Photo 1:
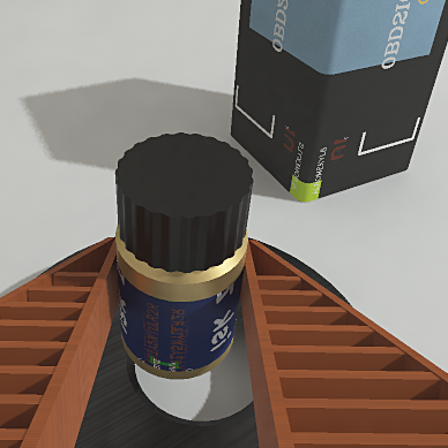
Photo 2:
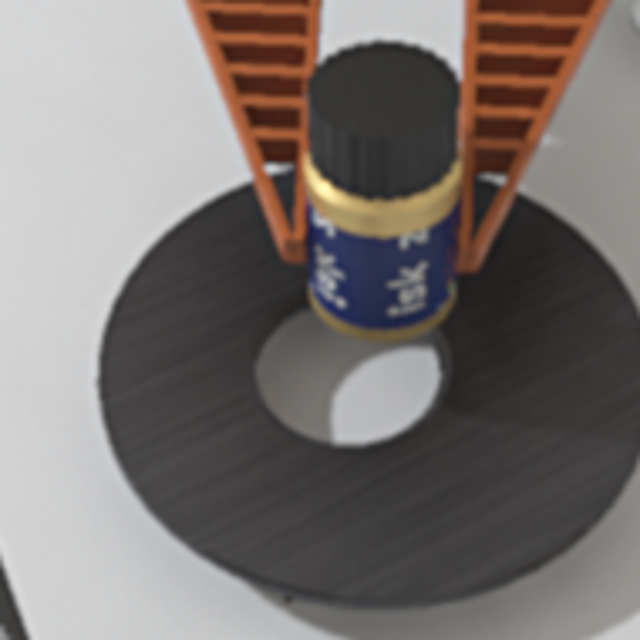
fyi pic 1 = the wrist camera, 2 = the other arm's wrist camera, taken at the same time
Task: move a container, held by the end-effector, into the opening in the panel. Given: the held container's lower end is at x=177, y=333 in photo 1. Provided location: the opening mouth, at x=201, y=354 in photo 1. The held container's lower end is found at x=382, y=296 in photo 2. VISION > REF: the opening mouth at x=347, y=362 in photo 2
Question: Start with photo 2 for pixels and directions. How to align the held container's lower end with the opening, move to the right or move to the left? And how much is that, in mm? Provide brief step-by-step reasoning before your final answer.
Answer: Bottom at x=382, y=296, opening at x=347, y=362
Gap along the axis ≈ 12.6 mm
Pushed straight in, it lands at x=380, y=344
Its miss has a component of 32.7 px to the right
Scale that way ≈ 5.91 px/mm
Offset = 32.7 / 5.91 = 5.5 mm
=> Left, 5.5 mm
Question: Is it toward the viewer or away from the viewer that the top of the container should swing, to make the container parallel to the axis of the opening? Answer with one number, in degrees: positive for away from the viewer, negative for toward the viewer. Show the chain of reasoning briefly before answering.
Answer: If it were straight, the container would be seen about 40° from end-on
It's seen about 43° from end-on
Its top leans 43 - 40 = 3° away from the viewer, so its bottom points toward the viewer
=> -3
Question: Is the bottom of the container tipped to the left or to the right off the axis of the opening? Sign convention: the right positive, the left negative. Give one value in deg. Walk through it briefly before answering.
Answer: Bottom at x=382, y=296
30 mm back along its center line: x=383, y=160
If it were straight, that would be at x=386, y=166
The difference has a component of 3.7 px to the left
At about 6.71 px/mm, that's 3.7 / 6.71 = 0.6 mm
Its top leans asin(0.6 / 30) = 1° that way, so its bottom points to the right
=> 1
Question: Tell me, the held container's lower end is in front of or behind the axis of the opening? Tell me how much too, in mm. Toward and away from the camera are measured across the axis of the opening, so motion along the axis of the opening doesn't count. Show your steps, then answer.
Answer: Photo 2: bottom at x=382, y=296, opening at x=347, y=362
Photo 1: bottom at x=177, y=333, opening at x=201, y=354
Let g be the gap along the axis, d the offset away from photo 2's camera, and s the offset to the right in photo 2
s ≈ 5.5 mm
In photo 2 it looks 10.9 mm out along the axis: 0.61 g + 0.79 d - 0.01 s = 10.9
In photo 1 it looks 3.8 mm out along the axis: 0.59 g - 0.81 d - 0.05 s = 3.8
Solving: g = 12.6 mm, d = 4.1 mm
=> Behind, 4.1 mm
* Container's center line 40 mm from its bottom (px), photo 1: x=184, y=189
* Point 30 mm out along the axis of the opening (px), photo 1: x=206, y=261
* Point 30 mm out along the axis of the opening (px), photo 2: x=348, y=243
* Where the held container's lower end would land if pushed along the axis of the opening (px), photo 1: x=177, y=369
